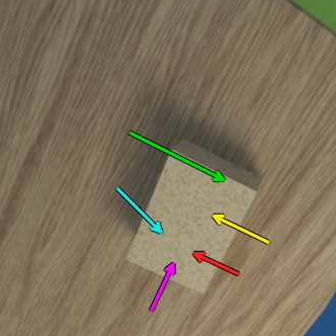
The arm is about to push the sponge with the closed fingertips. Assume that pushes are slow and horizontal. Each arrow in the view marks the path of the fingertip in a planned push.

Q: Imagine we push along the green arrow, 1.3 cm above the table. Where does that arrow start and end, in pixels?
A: From (130, 133) to (222, 179)

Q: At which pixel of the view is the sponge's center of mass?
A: (193, 219)

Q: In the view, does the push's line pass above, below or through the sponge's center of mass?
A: Above it

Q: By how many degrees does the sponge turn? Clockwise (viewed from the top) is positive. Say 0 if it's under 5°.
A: 35
